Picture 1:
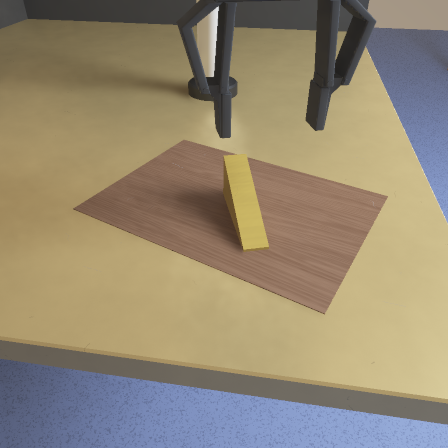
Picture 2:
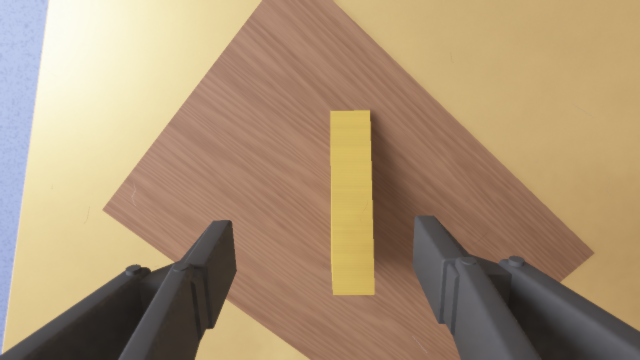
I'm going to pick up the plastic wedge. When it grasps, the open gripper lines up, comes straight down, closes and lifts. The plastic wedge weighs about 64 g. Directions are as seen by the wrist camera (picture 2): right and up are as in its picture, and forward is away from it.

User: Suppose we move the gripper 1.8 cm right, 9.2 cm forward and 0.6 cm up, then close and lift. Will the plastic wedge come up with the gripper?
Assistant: Yes

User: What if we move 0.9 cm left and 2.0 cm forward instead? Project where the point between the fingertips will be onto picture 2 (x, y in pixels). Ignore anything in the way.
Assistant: (305, 237)

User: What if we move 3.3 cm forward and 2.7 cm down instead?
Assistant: (323, 285)

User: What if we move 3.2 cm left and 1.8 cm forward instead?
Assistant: (256, 238)

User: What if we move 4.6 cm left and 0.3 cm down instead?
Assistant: (216, 252)
